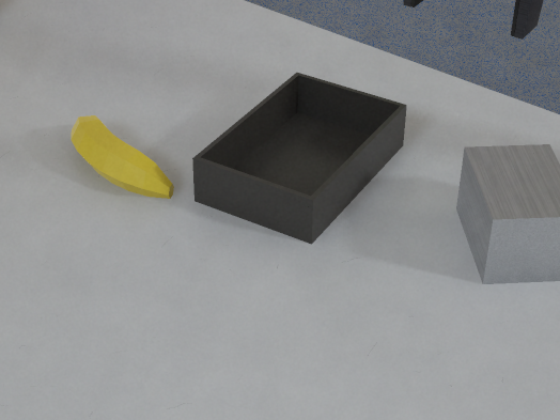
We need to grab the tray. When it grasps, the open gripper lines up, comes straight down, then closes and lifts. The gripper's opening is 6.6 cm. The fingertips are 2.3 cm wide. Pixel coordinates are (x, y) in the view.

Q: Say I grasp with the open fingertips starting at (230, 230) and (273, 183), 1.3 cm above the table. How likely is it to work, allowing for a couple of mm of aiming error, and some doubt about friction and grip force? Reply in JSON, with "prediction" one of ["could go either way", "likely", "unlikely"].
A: {"prediction": "likely"}
